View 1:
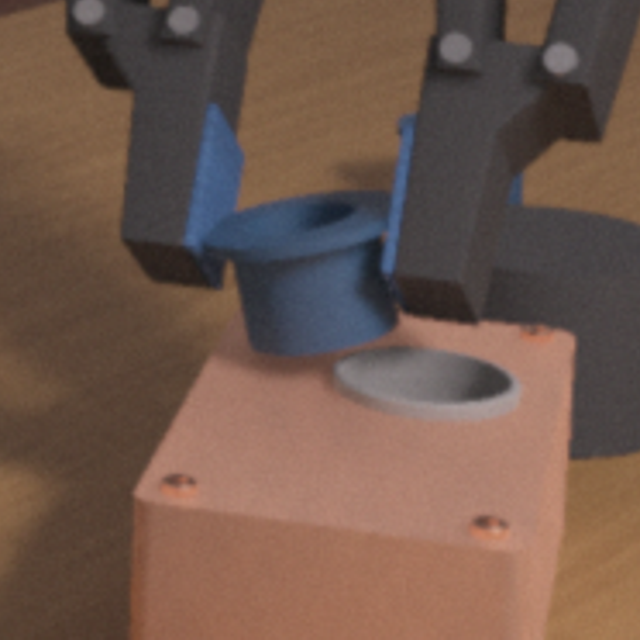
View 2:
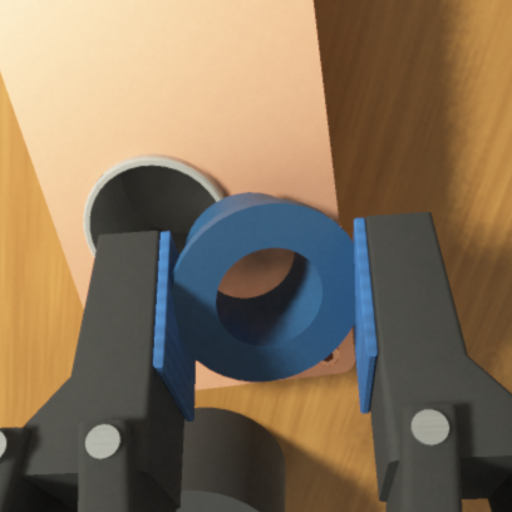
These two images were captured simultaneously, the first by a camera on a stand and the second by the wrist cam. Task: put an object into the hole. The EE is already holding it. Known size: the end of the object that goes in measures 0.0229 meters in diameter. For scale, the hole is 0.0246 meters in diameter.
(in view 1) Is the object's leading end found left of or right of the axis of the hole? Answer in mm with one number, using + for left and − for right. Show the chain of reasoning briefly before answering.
Leading end at (324, 332), hole at (426, 374)
Gap along the axis ≈ 2.9 mm
Pushed straight in, it lands at (323, 350)
Its miss has a component of 103.8 px left
Scale that way ≈ 6.88 px/mm
Offset = 103.8 / 6.88 = 15.1 mm
=> 15.1

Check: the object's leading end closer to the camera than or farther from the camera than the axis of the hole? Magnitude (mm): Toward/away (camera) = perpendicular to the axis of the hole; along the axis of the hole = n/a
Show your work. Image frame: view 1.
View 1: leading end at (324, 332), hole at (426, 374)
View 2: leading end at (248, 254), hole at (157, 232)
Let g be the gap along the axis, d the offset away from view 1's camera, and s the offset to the right in view 1
s ≈ -15.1 mm
In view 1 it looks 4.9 mm out along the axis: 0.95 g + 0.31 d = 4.9
In view 2 it looks 16.1 mm across the axis (right is positive): 0.64 d - 0.77 s = 16.1
Solving: g = 2.9 mm, d = 7.0 mm
=> farther, 7.0 mm

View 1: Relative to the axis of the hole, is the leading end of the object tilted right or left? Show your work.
Leading end at (324, 332)
10 mm back along its center line: (310, 268)
If it were straight, that would be at (327, 268)
The difference has a component of 16.5 px left
At about 6.79 px/mm, that's 16.5 / 6.79 = 2.4 mm
Its back end leans asin(2.4 / 10) = 14° that way, so its leading end points right
=> right

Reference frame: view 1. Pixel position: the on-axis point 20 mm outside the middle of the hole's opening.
(432, 243)

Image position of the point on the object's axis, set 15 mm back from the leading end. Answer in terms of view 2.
(266, 291)

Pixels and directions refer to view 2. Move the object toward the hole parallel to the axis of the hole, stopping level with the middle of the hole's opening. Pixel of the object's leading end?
(249, 247)

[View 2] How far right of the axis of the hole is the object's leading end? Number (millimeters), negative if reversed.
16.6

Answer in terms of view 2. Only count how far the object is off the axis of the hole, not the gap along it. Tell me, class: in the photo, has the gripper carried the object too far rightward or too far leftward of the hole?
It has carried it too far rightward.
